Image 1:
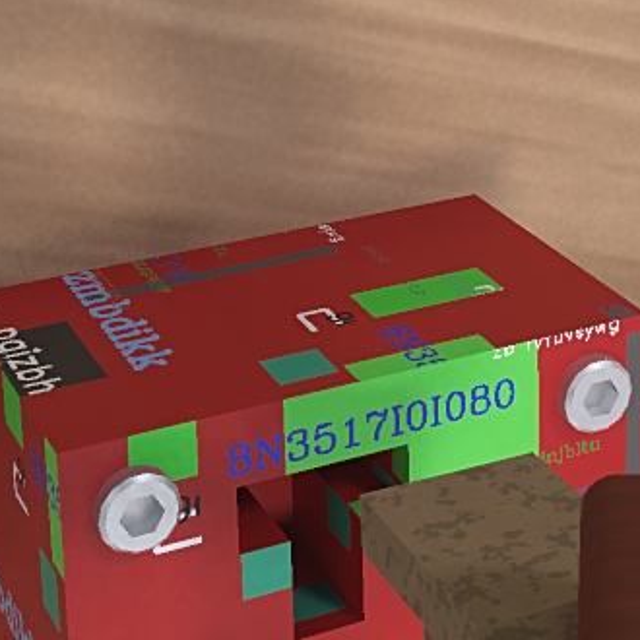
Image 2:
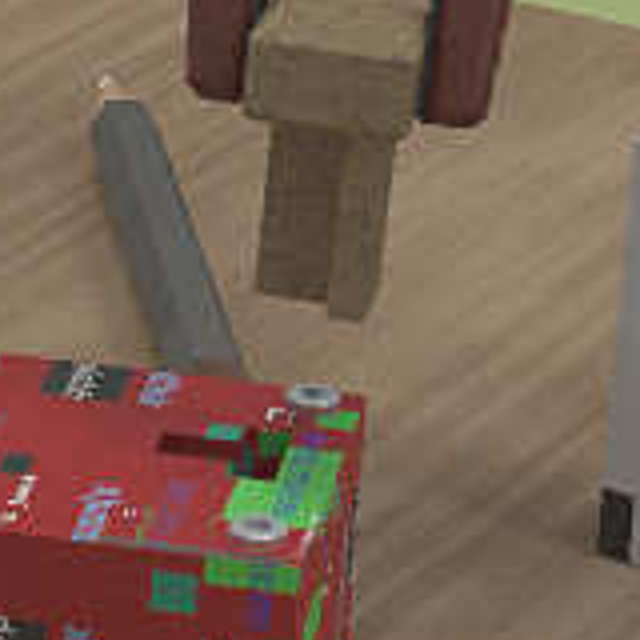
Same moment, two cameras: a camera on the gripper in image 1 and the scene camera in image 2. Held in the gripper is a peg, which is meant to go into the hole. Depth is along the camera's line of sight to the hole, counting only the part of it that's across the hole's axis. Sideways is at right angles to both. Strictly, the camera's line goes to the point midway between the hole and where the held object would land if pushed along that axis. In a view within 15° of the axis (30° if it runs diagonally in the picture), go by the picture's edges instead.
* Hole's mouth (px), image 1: (326, 549)
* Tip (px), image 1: (451, 559)
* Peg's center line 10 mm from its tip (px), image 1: (515, 629)
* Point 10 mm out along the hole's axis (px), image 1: (380, 612)
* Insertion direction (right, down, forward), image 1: [-0.46, -0.21, 0.86]
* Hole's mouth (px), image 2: (221, 449)
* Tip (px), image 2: (313, 295)
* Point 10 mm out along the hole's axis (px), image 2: (226, 366)
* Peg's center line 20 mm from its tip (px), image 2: (333, 122)
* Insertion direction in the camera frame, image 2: [-0.06, 0.91, 0.41]
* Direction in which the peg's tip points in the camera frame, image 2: [-0.11, 0.92, 0.39]
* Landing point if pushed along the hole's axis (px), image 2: (302, 463)
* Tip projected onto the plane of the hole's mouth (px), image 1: (335, 437)

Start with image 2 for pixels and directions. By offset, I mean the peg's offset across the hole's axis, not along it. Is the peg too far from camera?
No

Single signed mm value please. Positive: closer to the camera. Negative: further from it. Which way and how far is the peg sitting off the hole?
2

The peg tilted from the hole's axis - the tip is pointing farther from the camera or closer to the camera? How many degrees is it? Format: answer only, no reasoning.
2° closer

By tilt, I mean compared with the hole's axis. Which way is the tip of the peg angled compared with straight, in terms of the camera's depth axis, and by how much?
Toward the camera, 2°

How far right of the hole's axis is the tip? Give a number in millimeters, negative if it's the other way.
+9
